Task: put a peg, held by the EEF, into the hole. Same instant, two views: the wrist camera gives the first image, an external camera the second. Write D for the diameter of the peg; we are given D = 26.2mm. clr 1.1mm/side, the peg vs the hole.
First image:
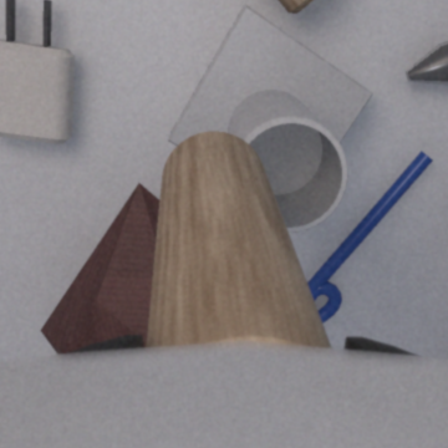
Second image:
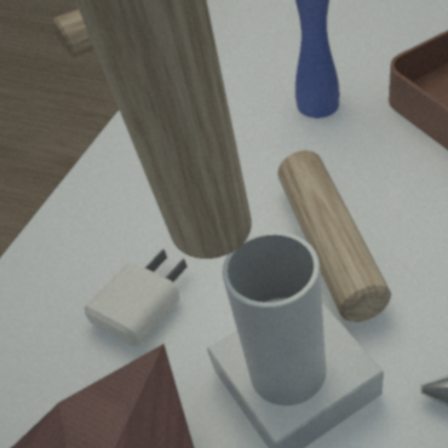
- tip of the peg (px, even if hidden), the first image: [213, 181]
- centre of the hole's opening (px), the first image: [290, 177]
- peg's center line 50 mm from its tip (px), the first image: [224, 262]
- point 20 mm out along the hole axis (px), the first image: [298, 195]
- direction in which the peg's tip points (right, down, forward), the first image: [-0.10, -0.46, 0.88]
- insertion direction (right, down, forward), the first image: [-0.06, -0.39, 0.92]
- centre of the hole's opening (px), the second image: [270, 267]
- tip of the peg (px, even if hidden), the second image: [212, 229]
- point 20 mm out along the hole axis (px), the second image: [263, 225]
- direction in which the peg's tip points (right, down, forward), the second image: [-0.01, 0.52, 0.86]
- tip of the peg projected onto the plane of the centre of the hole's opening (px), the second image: [217, 247]
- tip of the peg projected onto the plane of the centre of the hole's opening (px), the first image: [214, 173]
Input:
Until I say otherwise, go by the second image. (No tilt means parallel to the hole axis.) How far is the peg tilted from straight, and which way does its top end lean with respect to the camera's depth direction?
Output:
5 degrees, top end toward the camera
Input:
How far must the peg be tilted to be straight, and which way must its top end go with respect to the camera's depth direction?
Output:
5 degrees, top end away from the camera
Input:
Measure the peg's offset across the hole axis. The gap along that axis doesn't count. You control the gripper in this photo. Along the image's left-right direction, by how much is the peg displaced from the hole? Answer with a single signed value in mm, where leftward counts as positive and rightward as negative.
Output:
+16 mm
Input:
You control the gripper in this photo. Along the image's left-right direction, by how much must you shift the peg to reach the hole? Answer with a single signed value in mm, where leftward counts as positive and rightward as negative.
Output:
-16 mm
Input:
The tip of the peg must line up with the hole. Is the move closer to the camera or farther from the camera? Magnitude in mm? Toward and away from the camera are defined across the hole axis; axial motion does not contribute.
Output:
closer, 13 mm
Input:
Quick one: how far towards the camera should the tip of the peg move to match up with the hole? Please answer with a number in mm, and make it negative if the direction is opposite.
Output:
13
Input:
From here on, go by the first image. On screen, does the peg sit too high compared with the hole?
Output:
Yes
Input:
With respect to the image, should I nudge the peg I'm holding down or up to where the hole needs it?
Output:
down
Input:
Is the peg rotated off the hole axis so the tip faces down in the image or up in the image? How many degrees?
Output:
up, 5°
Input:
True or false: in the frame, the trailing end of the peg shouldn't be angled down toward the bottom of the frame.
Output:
True
